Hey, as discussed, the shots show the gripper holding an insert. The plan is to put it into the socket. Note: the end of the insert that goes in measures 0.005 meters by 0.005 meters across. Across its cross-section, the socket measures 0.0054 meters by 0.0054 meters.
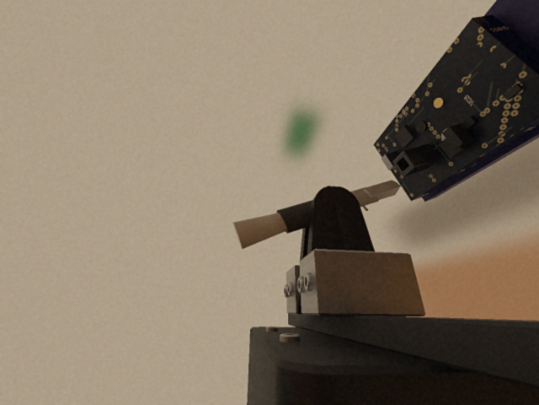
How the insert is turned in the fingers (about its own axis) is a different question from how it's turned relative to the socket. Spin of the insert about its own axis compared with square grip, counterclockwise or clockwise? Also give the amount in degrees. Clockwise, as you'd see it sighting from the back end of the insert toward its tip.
Hard to tell from this view: probably between 0.0° and 28.0° counterclockwise. A closer look or another angle would help.

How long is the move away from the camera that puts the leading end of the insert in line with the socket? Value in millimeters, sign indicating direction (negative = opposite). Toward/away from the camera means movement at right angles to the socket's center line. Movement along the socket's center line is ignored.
2.8

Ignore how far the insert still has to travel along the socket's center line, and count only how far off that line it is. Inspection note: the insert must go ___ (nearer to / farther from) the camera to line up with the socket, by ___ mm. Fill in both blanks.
Farther from, 2.8 mm

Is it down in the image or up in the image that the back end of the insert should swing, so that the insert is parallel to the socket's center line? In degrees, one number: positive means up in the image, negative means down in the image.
-1.4

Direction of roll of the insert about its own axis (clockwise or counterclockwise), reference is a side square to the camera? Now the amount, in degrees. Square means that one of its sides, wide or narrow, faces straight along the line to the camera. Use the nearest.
Unclear from this view: somewhere between 17.0° counterclockwise and 45.0° counterclockwise. A closer look or another angle would help.

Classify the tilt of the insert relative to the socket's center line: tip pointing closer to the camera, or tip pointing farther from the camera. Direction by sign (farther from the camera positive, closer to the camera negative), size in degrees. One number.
1.4

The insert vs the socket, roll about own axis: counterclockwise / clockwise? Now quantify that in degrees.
Can't tell exactly from this view: somewhere between 1.0° clockwise and 26.0° counterclockwise. I'd look again from closer, or from another side.

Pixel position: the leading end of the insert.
(397, 186)

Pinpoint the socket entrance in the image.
(402, 164)

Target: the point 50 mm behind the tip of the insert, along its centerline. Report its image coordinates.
(298, 216)

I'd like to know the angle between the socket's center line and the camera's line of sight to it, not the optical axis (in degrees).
45.5°

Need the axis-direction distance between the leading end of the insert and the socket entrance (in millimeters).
9.6 mm

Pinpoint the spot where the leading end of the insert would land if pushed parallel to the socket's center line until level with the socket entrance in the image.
(414, 180)
